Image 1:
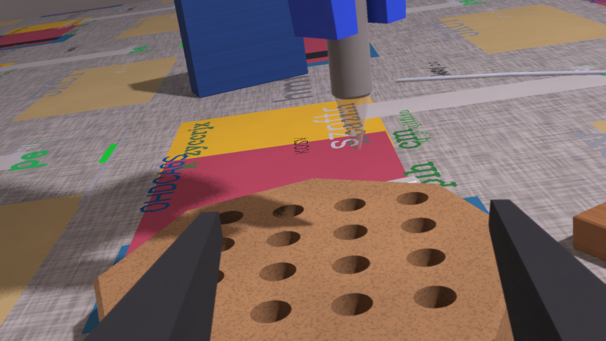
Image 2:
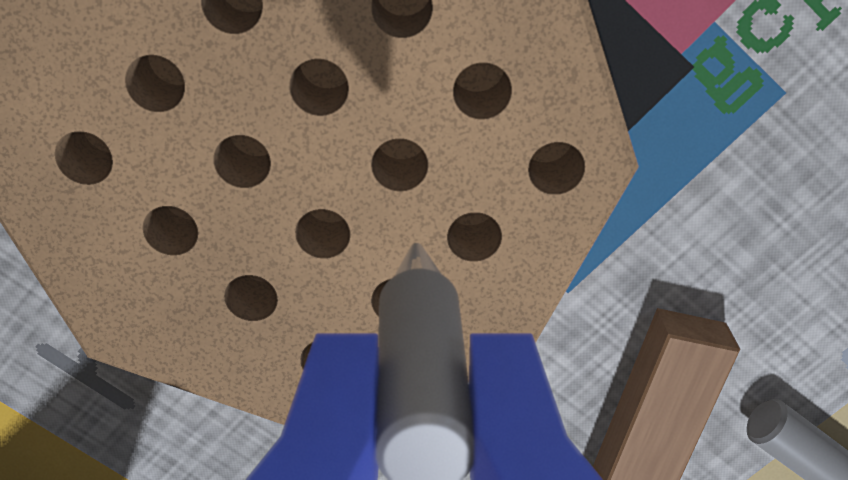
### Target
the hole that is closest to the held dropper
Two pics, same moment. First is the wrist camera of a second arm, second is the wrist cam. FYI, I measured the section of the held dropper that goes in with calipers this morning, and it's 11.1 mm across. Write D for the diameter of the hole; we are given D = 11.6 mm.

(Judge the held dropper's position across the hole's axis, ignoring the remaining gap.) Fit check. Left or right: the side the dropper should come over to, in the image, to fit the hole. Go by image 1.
Left

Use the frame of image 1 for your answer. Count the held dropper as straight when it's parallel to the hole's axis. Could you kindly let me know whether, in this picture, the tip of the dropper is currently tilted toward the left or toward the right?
The tip is tilted toward the left.

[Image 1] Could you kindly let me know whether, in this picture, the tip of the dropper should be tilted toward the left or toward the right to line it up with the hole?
The tip should be tilted toward the right.
